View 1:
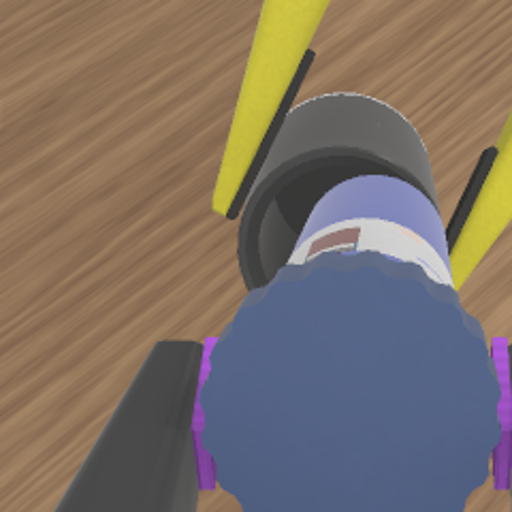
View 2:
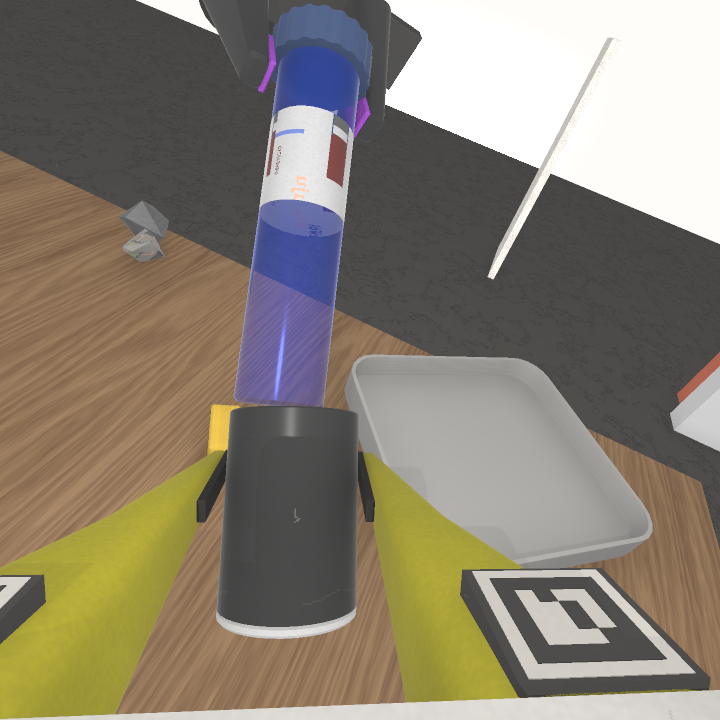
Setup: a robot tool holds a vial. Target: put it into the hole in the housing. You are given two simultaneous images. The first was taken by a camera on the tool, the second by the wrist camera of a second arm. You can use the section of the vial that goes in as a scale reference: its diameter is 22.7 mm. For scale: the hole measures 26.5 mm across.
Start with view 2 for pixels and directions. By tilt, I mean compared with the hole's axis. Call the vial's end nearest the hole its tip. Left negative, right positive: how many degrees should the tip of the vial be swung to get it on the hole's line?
4°

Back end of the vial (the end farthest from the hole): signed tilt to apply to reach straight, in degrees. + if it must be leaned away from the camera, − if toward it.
5°

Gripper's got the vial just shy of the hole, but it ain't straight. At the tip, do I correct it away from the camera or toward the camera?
Toward

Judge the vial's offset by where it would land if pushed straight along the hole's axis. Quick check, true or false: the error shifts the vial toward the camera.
True

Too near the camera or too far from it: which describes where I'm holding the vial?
Too near the camera.
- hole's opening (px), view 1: [341, 249]
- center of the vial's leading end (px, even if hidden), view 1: [374, 245]
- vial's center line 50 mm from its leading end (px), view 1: [366, 307]
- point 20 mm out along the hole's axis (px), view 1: [339, 286]
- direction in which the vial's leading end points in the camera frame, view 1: [0.00, -0.26, 0.97]
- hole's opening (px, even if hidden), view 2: [295, 412]
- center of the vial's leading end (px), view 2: [278, 405]
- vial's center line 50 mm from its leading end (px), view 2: [301, 220]
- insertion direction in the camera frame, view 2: [-0.01, 0.98, -0.21]
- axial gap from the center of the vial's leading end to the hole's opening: 1.4 mm
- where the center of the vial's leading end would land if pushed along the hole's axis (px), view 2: [278, 411]
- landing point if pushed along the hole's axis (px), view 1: [374, 243]

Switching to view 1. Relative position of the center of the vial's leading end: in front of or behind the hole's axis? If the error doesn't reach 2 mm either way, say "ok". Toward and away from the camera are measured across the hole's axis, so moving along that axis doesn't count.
ok

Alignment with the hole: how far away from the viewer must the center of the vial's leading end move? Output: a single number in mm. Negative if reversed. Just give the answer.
+1.1

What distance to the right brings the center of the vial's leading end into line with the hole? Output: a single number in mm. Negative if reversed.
-5.3

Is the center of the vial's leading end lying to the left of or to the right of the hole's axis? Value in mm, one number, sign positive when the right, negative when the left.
+5.3

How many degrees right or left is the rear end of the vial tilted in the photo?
2° left.

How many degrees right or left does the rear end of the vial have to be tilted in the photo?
2° right.
